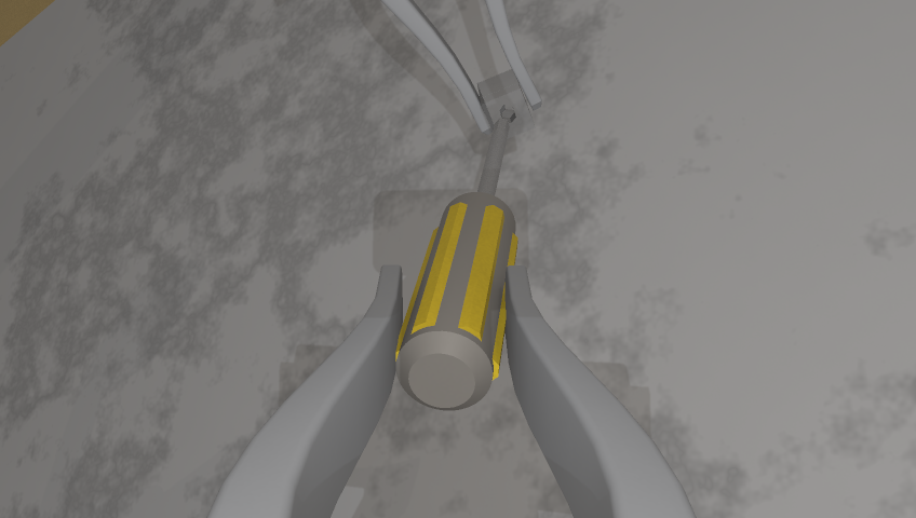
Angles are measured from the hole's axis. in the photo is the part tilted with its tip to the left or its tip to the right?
right
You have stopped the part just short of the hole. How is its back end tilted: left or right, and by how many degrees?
Left, 10°
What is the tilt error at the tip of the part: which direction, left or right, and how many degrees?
Right, 10°
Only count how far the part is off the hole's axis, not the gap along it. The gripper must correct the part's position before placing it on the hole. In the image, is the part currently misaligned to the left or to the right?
To the left
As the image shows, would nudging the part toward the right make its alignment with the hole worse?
No
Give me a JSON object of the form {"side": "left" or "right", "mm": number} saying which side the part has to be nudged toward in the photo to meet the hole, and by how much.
{"side": "right", "mm": 2.6}
